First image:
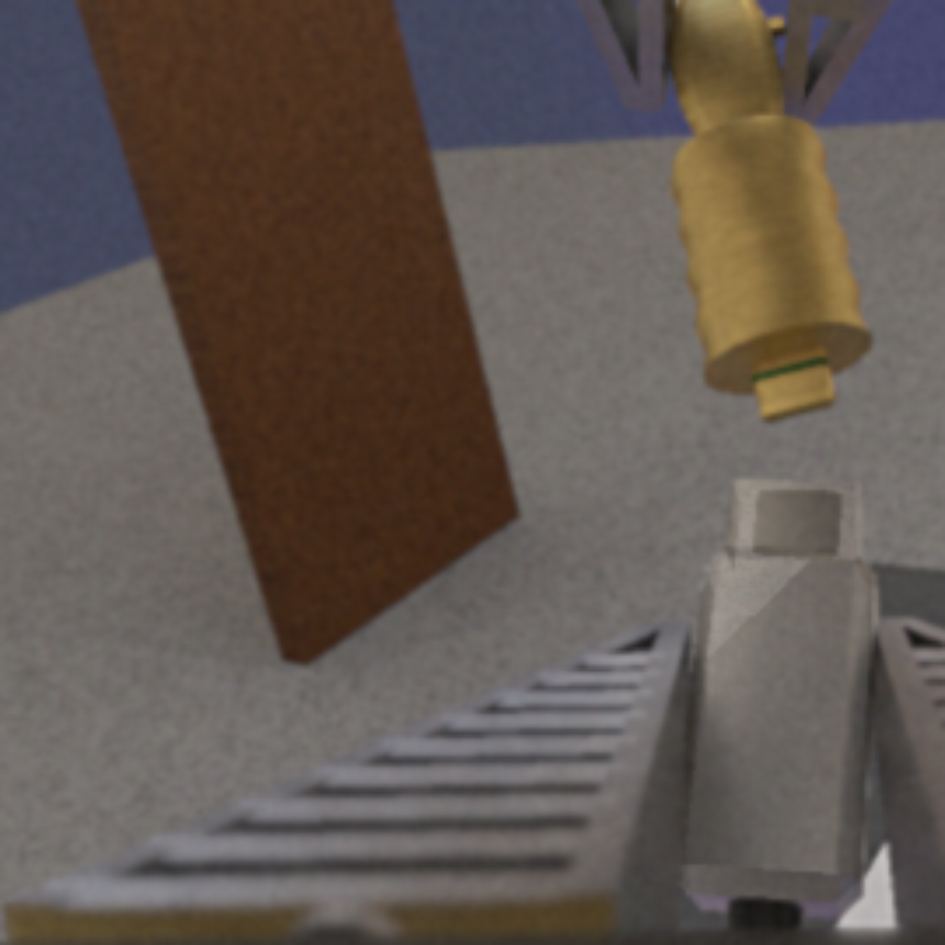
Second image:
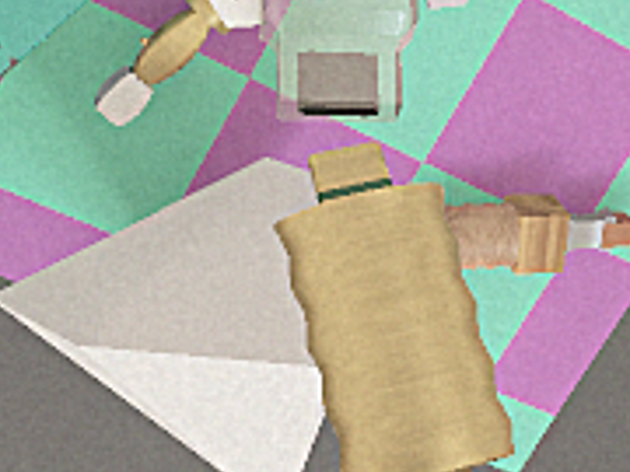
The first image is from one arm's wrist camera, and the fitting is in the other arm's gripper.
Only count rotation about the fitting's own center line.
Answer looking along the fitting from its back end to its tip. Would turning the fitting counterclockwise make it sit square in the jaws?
Yes

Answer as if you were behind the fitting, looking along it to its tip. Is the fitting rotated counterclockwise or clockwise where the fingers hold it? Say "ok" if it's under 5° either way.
Clockwise
